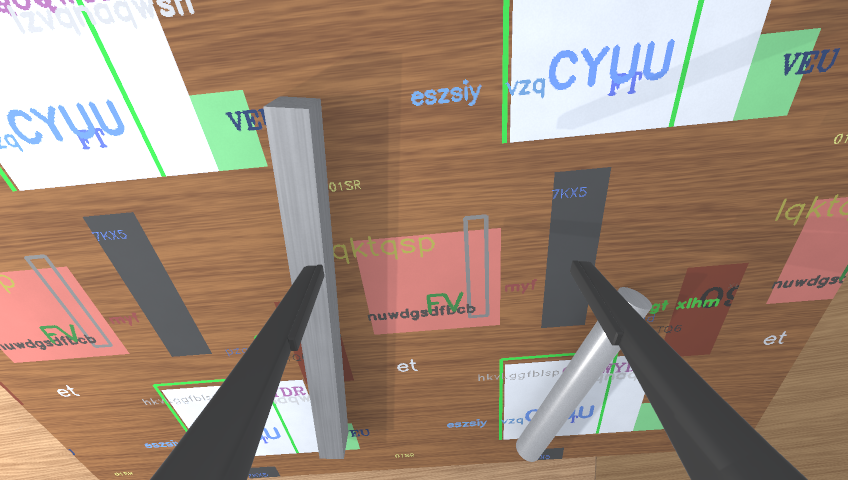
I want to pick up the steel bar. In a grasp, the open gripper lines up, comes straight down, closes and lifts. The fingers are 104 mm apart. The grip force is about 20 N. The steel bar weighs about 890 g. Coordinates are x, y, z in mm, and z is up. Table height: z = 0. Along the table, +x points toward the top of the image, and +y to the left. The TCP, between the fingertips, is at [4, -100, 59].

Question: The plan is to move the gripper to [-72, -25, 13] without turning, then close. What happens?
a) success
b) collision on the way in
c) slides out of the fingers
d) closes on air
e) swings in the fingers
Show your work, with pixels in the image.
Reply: Open fingertips: [237, 326] and [402, 324]
Their height above the table: 13 mm
Way in: clear.
The fingers overlap it by 10 mm from their tips.
Width at the pads: 19 mm
Once gripped, the pads press on it head-on.
Weight: about 890 g
Center of mass: [320, 323], 0 mm horizontally from the middle of where it's gripped
The pads can hold that.
Answer: a

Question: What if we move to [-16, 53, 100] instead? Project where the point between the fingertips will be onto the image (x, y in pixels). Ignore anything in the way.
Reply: [18, 387]

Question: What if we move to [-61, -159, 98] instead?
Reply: [588, 448]

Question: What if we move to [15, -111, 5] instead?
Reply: [462, 191]

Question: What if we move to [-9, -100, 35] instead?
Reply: [443, 262]
